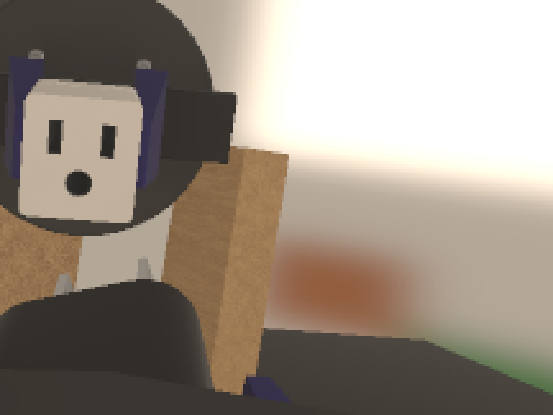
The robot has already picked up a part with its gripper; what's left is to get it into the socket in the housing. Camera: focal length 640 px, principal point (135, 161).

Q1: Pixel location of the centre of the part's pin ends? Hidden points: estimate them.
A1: (115, 311)
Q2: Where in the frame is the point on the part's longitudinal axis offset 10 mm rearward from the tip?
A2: (112, 345)
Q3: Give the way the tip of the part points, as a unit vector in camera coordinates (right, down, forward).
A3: [0.02, -0.28, 0.96]
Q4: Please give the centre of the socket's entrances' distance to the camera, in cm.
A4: 15.5 cm
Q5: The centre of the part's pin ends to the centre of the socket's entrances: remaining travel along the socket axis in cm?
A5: Hard to tell when looking along the axis: about 5.3 to 7 cm. A side view would help.
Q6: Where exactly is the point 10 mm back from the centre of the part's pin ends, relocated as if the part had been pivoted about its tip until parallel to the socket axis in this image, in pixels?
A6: (117, 343)
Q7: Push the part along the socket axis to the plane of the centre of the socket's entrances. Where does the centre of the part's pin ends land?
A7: (110, 202)
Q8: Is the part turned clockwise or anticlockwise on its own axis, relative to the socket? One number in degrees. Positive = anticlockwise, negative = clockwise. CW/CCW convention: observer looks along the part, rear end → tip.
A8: 18.5
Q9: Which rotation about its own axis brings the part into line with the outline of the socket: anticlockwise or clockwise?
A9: clockwise
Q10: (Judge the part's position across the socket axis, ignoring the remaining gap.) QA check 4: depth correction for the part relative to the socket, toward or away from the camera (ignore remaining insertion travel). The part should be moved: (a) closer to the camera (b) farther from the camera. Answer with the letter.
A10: a
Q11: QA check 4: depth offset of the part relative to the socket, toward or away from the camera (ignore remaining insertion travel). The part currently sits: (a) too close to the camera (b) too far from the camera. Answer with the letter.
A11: b
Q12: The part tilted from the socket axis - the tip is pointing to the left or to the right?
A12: right
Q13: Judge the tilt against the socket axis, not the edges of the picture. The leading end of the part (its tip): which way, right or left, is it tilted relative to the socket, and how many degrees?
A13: Right, 4.0°
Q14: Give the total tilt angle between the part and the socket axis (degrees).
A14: 4.5
